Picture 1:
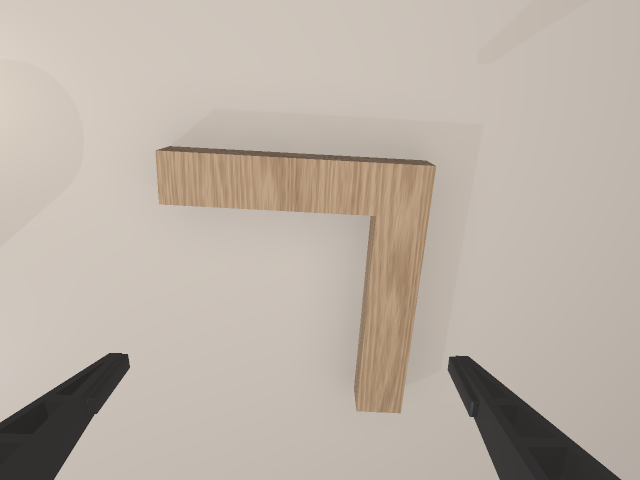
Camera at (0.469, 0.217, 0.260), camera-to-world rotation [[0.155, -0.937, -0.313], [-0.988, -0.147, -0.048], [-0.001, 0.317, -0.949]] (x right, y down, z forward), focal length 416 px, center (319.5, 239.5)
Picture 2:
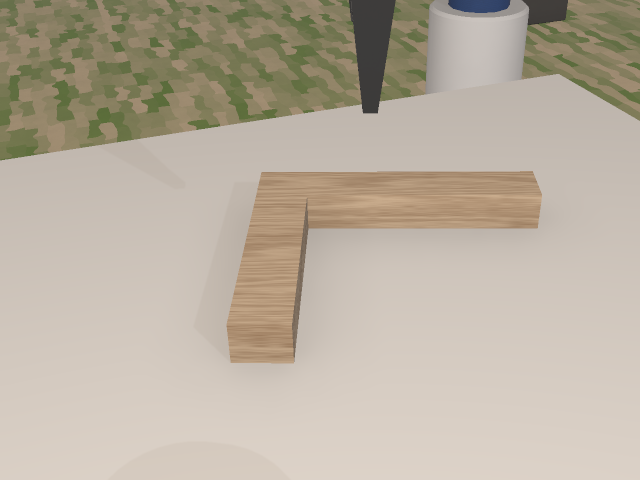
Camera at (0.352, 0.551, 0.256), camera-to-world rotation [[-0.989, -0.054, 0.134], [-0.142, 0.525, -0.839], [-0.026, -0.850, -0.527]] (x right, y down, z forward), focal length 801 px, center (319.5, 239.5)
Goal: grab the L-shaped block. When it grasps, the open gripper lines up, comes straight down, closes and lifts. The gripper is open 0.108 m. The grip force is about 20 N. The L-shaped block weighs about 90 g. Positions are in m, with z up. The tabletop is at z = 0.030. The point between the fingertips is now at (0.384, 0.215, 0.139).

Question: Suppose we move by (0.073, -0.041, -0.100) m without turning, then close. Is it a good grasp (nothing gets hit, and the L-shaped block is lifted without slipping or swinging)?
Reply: No.

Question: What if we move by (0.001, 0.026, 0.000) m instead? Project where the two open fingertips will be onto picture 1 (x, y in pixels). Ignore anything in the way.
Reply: (50, 346) and (372, 349)

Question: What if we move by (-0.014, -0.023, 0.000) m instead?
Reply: (194, 402) and (500, 404)

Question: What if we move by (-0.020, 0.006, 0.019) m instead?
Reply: (80, 448) and (429, 450)

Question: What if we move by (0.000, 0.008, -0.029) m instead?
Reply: (140, 315) and (407, 317)

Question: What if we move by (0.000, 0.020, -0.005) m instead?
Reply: (76, 344) and (387, 347)
